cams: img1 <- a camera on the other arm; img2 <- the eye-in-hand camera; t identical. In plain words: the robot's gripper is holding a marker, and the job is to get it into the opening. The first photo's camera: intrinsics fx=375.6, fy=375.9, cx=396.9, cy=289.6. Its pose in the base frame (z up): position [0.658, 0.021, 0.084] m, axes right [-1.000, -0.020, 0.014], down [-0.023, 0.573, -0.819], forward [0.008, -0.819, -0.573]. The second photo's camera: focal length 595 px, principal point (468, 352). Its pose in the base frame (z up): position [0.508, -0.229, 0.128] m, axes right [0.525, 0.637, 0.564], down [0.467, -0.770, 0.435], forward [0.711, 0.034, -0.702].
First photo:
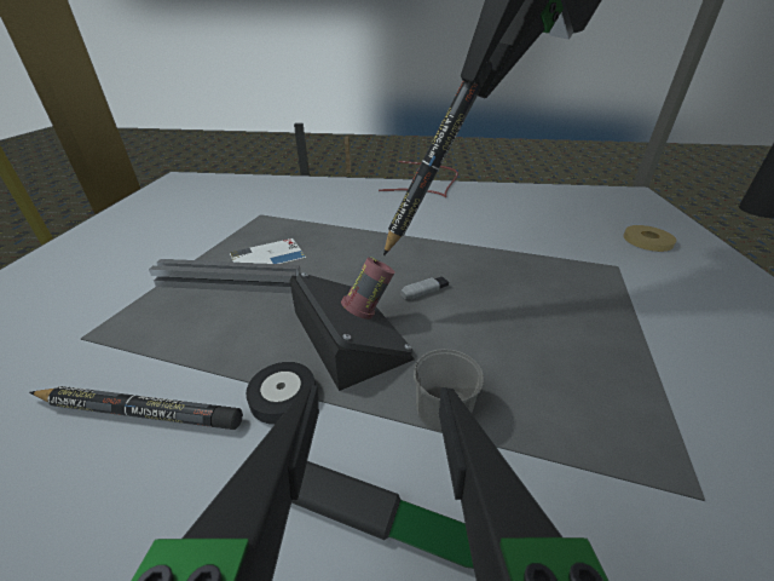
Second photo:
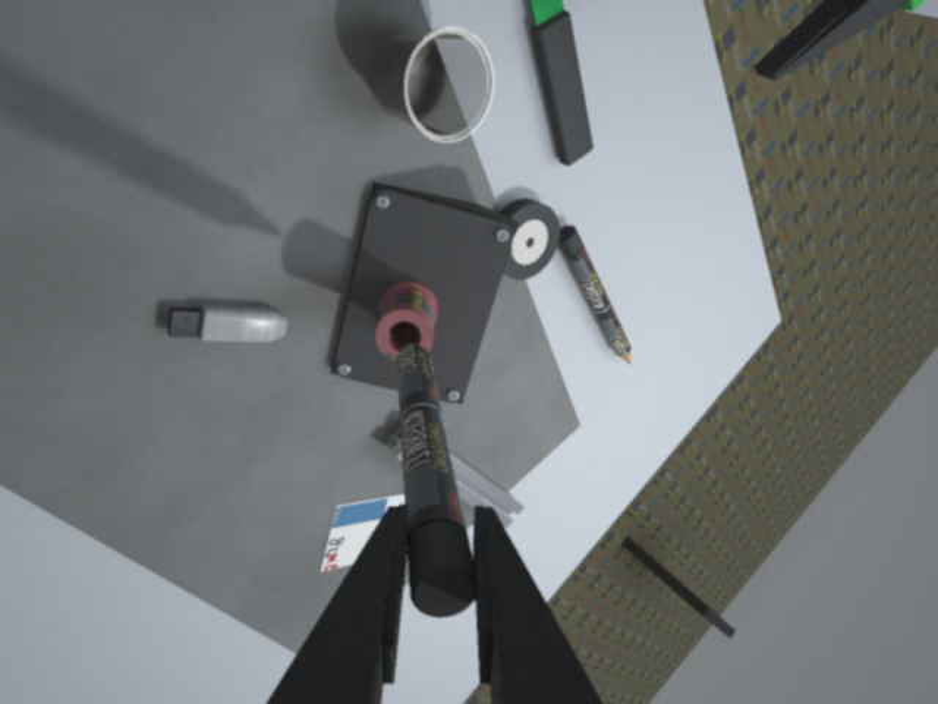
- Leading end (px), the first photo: (383, 255)
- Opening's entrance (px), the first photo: (381, 265)
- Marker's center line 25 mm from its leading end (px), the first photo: (398, 227)
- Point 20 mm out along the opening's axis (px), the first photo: (393, 243)
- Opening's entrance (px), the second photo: (404, 337)
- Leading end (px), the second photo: (411, 343)
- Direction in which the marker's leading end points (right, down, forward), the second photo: [-0.13, -0.33, 0.93]
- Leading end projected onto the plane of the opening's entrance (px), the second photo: (412, 337)
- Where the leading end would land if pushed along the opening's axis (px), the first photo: (378, 264)
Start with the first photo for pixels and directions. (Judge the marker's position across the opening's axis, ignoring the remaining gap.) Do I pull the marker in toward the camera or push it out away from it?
Push it out away from the camera, 3 mm.
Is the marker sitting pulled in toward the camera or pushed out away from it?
Pulled in toward the camera, 3 mm.
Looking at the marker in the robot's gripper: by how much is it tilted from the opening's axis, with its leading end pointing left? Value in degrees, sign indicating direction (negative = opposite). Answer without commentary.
-1
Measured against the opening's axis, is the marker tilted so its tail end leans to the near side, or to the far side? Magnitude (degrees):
5° to the near side
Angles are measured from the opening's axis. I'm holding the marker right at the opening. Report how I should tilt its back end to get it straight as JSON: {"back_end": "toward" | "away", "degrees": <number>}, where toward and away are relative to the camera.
{"back_end": "away", "degrees": 5}
